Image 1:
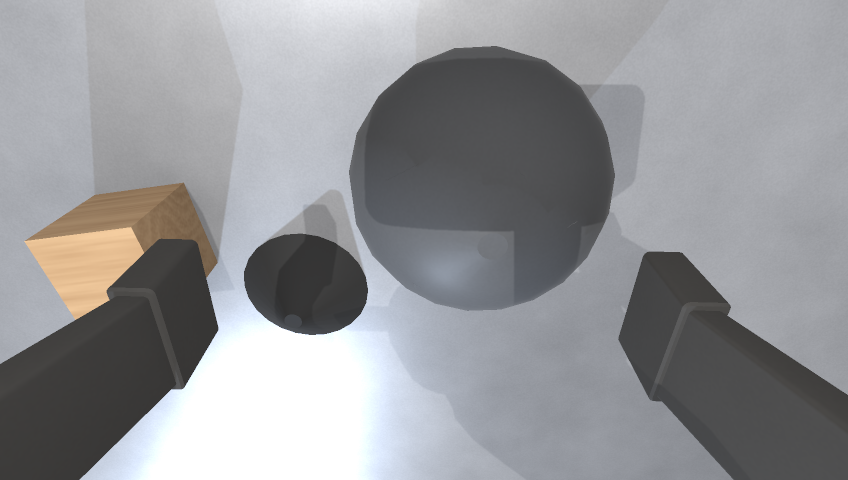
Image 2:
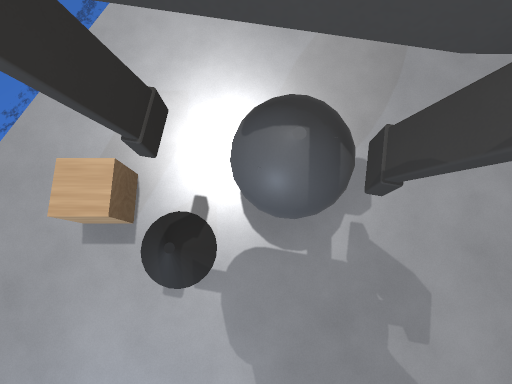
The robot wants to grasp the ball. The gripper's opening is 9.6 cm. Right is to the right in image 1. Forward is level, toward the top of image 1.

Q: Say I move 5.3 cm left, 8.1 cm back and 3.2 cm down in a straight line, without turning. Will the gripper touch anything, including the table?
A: No.
